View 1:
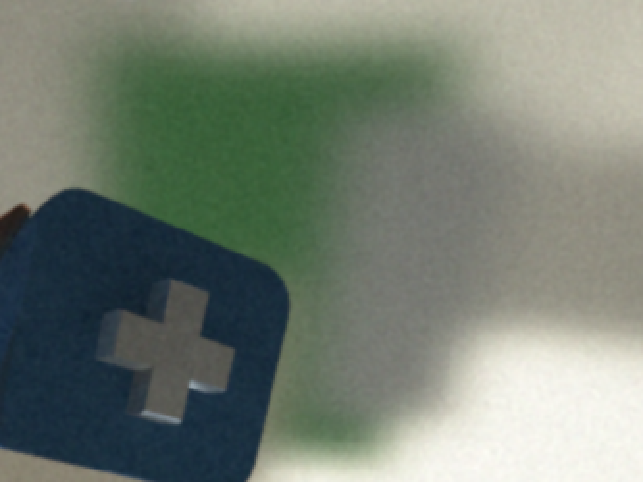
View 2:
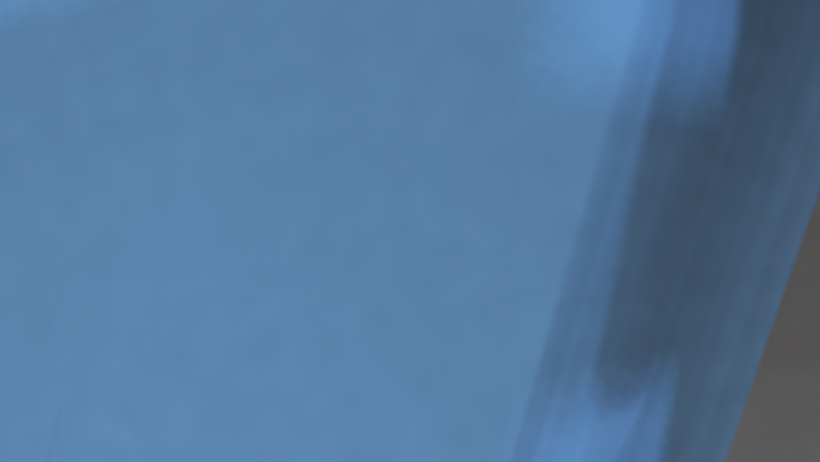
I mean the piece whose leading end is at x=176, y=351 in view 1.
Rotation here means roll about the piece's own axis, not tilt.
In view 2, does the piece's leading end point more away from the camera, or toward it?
Away

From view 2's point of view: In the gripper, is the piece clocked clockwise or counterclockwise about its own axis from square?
Clockwise

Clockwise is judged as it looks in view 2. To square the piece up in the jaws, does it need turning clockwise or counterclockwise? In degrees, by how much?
Counterclockwise, 21°
